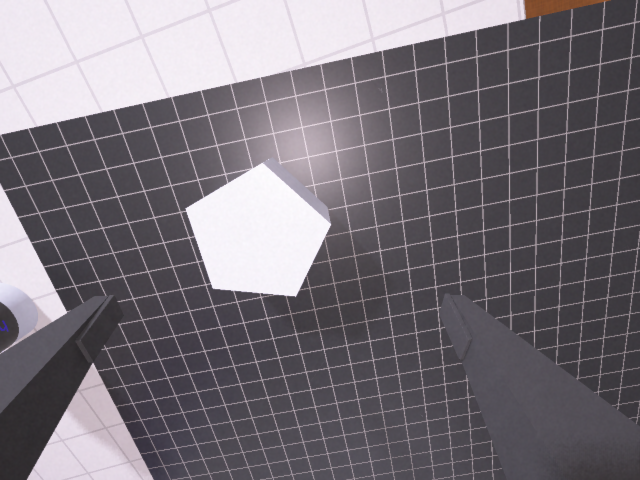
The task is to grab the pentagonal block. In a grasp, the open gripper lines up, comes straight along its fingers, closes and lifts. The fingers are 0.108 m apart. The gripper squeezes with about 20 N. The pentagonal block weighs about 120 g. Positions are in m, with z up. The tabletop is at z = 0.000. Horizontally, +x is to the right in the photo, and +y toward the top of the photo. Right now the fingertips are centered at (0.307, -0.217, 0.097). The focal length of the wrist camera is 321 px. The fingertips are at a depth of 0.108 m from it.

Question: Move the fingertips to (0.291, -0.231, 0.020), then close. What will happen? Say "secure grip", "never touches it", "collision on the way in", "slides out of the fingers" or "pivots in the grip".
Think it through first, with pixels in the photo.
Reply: Open fingertips: (172, 258) and (360, 258)
Their height above the table: 0.020 m
Way in: clear.
The fingers overlap it by 0.021 m from their tips.
Width at the pads: 0.053 m
Once gripped, the pads press on it about 20° from head-on.
Weight: about 120 g
Center of mass: (263, 227)
The pads can hold that.
Answer: secure grip

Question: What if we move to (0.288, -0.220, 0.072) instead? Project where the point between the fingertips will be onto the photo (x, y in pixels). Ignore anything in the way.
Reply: (241, 280)

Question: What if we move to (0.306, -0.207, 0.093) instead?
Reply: (282, 273)
